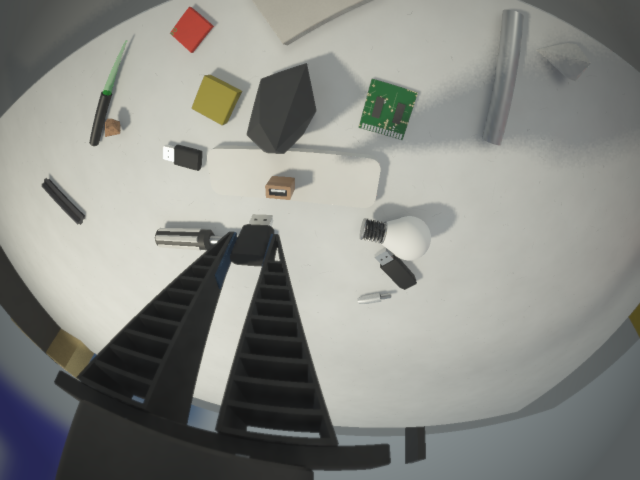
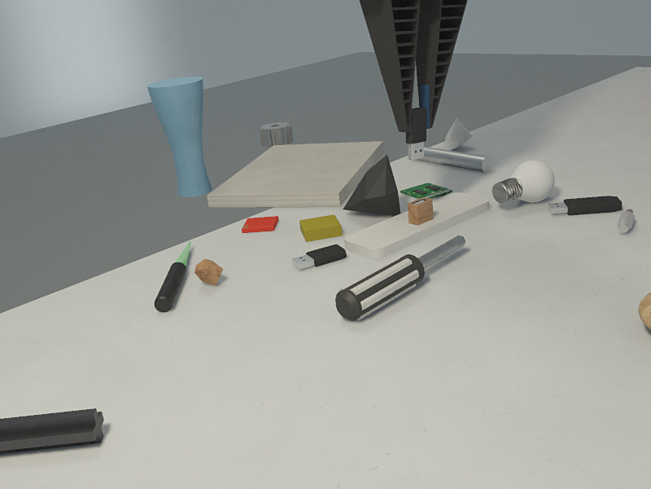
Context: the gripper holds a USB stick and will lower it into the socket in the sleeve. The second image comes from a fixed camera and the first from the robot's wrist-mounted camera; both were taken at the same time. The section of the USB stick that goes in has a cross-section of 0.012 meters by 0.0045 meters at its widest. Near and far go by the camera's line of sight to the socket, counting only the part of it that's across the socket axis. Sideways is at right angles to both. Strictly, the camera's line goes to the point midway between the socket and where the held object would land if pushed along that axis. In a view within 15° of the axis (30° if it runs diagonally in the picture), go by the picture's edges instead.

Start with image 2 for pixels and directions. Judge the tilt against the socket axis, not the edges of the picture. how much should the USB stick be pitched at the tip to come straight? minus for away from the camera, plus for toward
-4°
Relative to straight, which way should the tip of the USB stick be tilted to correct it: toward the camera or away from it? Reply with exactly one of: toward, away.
away
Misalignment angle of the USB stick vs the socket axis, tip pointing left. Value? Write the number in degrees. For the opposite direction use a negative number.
4
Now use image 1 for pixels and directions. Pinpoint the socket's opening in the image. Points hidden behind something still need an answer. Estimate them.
[277, 192]
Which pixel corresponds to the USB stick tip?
[262, 217]
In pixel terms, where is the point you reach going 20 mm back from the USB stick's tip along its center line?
[254, 239]
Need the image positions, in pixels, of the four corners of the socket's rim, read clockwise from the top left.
[268, 188], [286, 189], [286, 196], [268, 195]
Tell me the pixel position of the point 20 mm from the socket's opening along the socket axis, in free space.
[269, 207]
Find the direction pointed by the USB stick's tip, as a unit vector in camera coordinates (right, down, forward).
[0.02, -0.59, 0.81]
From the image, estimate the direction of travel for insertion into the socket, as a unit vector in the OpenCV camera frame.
[0.12, -0.58, 0.80]
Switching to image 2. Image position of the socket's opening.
[419, 201]
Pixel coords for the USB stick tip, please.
[416, 158]
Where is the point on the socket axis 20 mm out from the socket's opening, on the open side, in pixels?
[418, 175]
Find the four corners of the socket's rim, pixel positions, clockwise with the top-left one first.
[411, 203], [423, 198], [428, 199], [416, 204]
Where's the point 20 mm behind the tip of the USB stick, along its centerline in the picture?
[416, 131]
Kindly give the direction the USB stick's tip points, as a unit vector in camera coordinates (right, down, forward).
[0.04, 0.95, 0.31]
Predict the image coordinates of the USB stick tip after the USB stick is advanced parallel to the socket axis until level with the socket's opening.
[418, 201]
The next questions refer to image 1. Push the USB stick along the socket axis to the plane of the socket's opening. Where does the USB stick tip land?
[277, 191]
